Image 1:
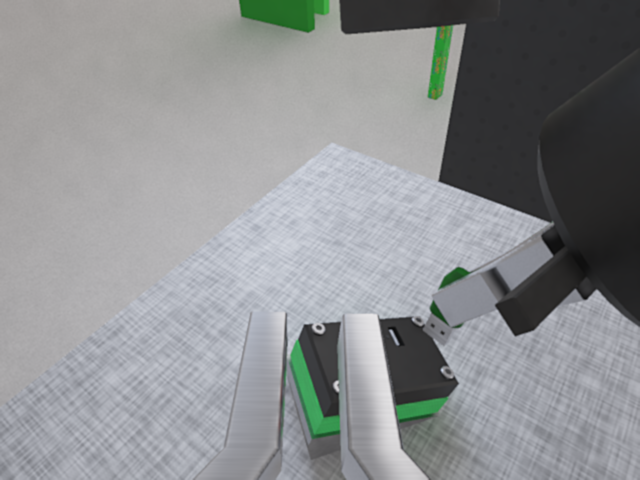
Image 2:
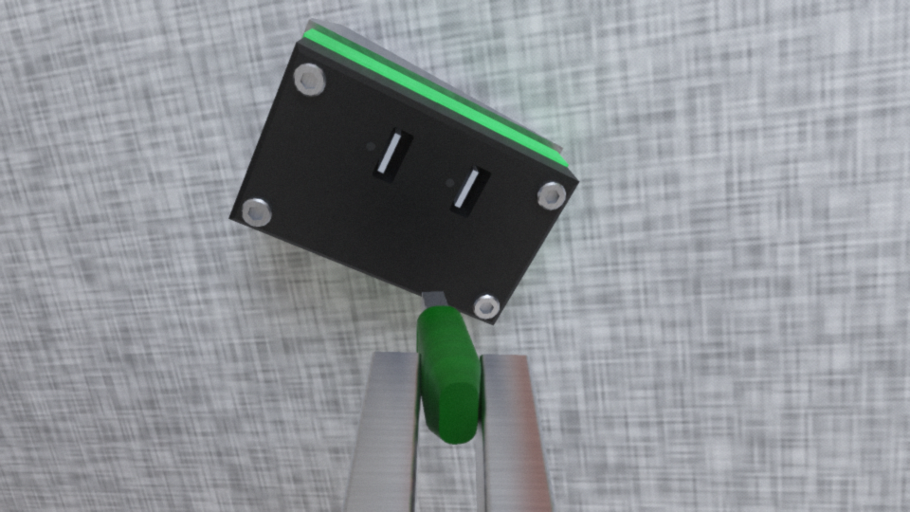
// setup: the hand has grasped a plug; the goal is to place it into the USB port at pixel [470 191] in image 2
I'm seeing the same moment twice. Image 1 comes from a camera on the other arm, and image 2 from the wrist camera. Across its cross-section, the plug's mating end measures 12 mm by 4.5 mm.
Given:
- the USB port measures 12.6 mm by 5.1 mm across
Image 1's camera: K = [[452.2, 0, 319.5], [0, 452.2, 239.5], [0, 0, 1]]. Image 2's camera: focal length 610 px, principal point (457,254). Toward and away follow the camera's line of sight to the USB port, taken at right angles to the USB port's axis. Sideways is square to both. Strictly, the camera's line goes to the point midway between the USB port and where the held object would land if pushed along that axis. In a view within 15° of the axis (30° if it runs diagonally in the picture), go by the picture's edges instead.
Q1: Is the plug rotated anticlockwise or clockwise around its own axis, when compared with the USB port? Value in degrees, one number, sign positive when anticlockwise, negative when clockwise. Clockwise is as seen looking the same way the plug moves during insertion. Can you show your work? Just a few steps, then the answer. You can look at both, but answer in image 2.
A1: Across its tip, its midline runs from (421,318) to (443,318)
Matched to the USB port, that would run from (422,314) to (441,322)
So it's rolled about 25° anticlockwise
Final answer: 25

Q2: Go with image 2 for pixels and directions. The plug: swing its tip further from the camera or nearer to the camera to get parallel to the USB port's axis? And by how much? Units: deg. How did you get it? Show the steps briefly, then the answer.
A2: Tip at (432,318)
30 mm back along its center line: (452,393)
If it were straight, that would be at (440,413)
The difference has a component of 15.8 px nearer to the camera
At about 5.02 px/mm, that's 15.8 / 5.02 = 3.1 mm
Its tail end leans asin(3.1 / 30) = 6° that way, so its tip points further from the camera
Final answer: 6° nearer

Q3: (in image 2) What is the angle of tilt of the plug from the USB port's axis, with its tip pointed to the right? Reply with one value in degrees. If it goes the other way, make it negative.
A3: -5

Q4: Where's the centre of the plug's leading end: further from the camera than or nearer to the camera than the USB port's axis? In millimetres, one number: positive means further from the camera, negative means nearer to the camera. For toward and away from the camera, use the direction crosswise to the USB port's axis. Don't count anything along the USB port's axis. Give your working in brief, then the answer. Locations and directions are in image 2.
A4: Image 2: tip at (432,318), USB port at (470,191)
Image 1: tip at (435,336), USB port at (396,336)
Let g be the gap along the axis, d the offset away from image 2's camera, and s the offset to the right in image 2
s ≈ -13.1 mm
In image 2 it looks 22.4 mm out along the axis: 0.34 g + 0.93 d + 0.13 s = 22.4
In image 1 it looks 9.4 mm out along the axis: 0.72 g - 0.06 d + 0.69 s = 9.4
Solving: g = 26.9 mm, d = 16.1 mm
Final answer: 16.1

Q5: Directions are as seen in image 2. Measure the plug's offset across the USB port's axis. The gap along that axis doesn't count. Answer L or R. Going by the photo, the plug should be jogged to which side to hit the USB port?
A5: R

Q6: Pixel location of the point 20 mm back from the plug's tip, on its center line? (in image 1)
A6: (452,303)

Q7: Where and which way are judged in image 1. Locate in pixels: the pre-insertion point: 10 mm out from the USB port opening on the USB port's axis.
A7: (403,324)

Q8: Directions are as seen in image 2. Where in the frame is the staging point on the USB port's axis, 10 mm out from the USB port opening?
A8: (474,206)

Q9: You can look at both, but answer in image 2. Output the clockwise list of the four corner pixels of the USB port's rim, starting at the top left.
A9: (472,163), (492,172), (467,218), (448,210)

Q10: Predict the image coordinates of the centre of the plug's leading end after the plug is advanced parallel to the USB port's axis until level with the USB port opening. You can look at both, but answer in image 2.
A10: (427,262)

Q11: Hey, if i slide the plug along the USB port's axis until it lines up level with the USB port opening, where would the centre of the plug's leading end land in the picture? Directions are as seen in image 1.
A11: (411,370)
